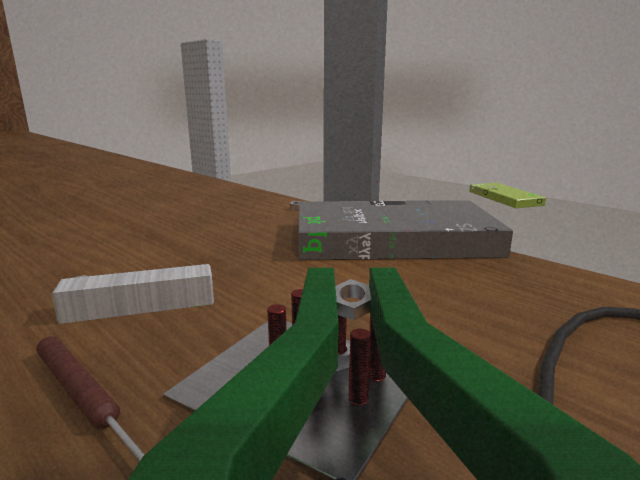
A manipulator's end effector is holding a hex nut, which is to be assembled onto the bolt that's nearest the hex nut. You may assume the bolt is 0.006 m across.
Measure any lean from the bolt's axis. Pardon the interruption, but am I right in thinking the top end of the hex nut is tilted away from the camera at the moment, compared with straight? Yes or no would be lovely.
No

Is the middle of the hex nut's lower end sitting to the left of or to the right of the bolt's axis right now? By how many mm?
Left, 2.6 mm

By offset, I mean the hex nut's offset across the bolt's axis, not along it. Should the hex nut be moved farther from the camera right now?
No
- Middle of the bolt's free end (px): (360, 333)
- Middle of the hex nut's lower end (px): (352, 306)
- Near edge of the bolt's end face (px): (360, 339)
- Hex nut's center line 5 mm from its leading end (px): (352, 293)
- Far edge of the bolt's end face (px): (360, 328)
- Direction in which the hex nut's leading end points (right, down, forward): [0.04, 0.79, 0.61]
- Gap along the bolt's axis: 7.3 mm
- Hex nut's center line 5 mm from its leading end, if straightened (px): (352, 289)
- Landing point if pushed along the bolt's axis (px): (351, 329)
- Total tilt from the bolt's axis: 19°
